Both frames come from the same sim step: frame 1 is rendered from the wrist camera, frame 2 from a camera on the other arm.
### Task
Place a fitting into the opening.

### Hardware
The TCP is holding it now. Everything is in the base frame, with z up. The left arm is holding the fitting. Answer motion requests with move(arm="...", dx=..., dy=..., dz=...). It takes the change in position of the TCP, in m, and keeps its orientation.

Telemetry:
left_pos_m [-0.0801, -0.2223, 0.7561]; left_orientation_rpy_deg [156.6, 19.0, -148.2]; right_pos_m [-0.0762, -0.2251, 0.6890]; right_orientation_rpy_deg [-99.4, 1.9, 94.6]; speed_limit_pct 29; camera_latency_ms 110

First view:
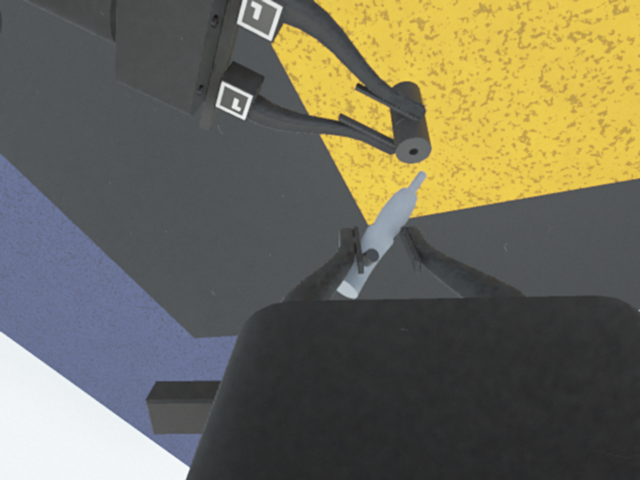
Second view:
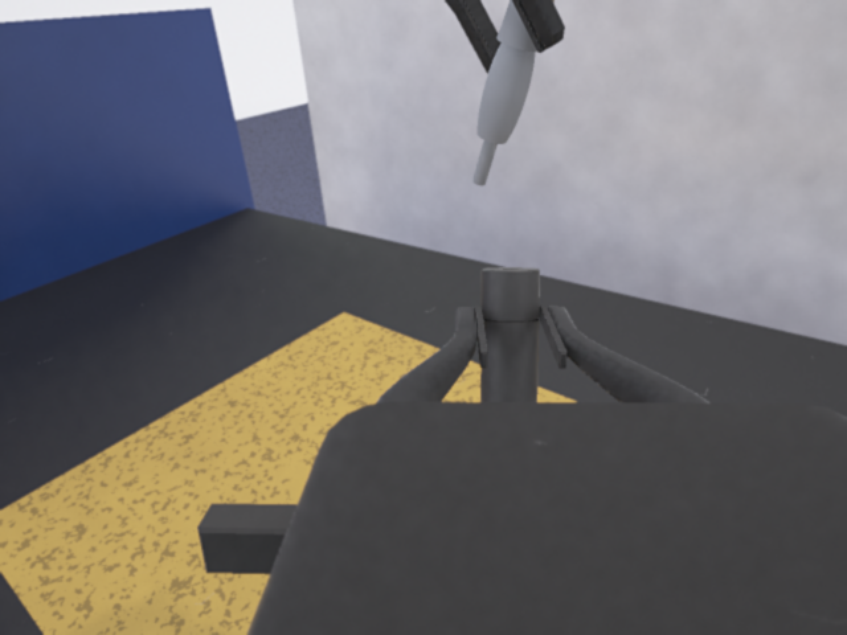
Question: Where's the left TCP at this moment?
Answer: [-0.0801, -0.2223, 0.7561]
